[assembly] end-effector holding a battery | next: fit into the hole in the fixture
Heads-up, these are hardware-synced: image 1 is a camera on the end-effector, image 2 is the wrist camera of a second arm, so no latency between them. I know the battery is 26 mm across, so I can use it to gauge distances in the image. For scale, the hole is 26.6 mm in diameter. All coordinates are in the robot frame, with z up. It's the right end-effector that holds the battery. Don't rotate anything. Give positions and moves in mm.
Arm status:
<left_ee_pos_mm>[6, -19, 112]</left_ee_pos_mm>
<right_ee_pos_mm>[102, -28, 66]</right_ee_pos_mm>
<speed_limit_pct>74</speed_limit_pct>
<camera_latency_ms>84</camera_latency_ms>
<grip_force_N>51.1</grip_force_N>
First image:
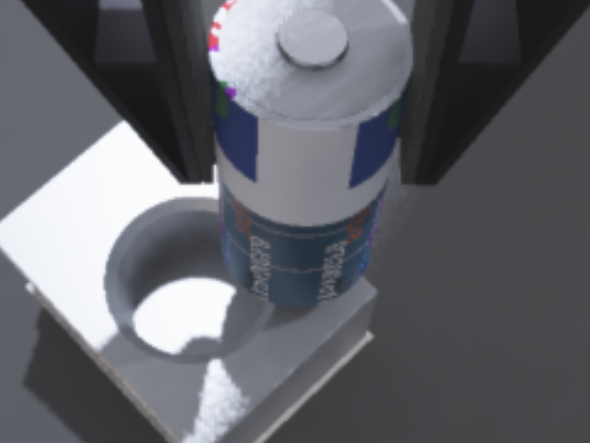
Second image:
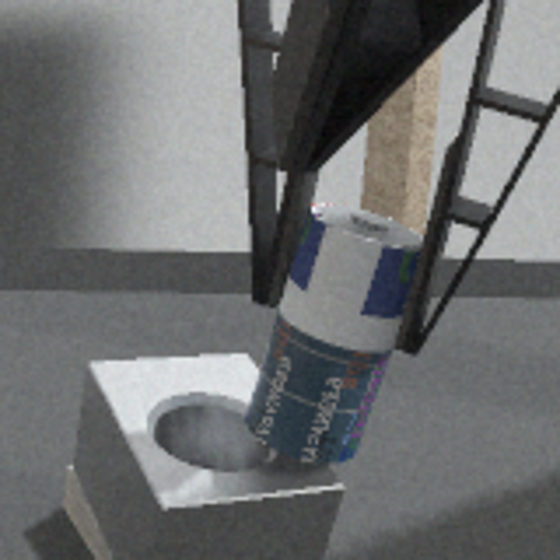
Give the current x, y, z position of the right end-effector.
[102, -28, 66]
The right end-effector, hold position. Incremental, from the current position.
[0, 0, 0]
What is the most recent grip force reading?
51.1 N
